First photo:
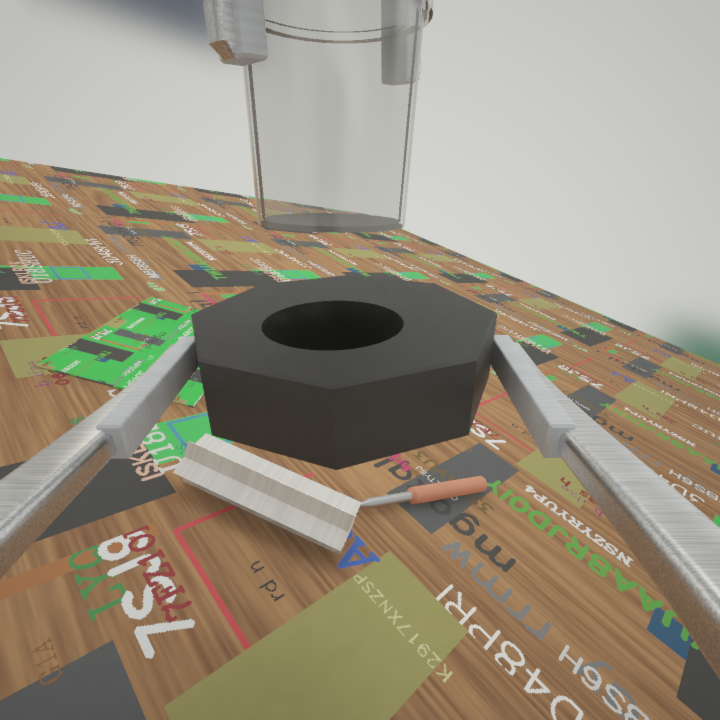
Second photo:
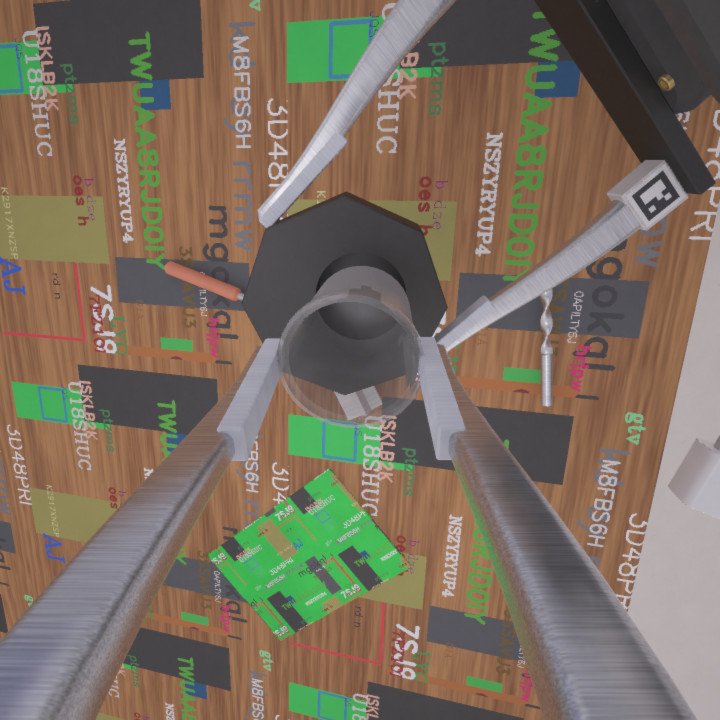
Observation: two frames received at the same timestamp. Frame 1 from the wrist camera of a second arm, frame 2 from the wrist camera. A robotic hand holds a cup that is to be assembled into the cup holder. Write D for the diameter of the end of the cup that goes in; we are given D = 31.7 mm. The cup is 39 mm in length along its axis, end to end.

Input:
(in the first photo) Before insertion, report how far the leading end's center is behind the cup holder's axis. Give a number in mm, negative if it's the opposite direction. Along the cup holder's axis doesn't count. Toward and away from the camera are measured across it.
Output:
-2.2

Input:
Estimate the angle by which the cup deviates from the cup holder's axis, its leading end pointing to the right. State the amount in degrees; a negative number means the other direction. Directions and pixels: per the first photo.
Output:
-2

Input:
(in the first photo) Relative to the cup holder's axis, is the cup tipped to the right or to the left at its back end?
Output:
right

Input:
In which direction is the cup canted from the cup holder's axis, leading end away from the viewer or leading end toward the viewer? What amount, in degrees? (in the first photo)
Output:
2° toward
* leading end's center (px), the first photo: (332, 223)
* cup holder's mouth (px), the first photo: (333, 321)
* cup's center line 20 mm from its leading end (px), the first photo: (331, 119)
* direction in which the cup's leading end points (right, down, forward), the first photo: [-0.02, 0.92, 0.39]
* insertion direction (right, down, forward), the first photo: [0.01, 0.90, 0.43]
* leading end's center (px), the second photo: (361, 313)
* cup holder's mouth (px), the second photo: (360, 298)
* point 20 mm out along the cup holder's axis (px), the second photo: (359, 315)
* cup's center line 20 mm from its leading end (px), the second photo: (356, 336)
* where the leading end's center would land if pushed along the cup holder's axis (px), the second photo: (363, 292)
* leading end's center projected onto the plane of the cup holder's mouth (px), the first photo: (335, 325)

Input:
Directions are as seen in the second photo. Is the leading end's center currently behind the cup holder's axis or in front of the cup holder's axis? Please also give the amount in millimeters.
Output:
2.1 mm in front

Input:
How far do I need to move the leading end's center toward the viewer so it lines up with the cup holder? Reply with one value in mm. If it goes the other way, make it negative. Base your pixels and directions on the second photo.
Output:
-2.1

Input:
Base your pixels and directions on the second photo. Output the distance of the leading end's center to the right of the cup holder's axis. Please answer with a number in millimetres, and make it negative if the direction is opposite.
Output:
+0.8
